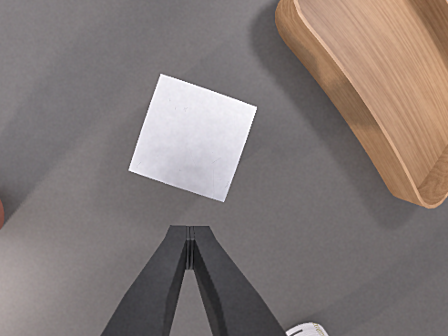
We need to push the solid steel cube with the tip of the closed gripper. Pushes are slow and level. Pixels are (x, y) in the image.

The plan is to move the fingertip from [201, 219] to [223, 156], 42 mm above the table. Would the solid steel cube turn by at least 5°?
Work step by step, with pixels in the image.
In the image, it goes mostly up.
The center of mass is at [191, 137].
The push's line passes right of the center of mass.
Pushing up, right of the center of mass, turns it counterclockwise.
Answer: Yes
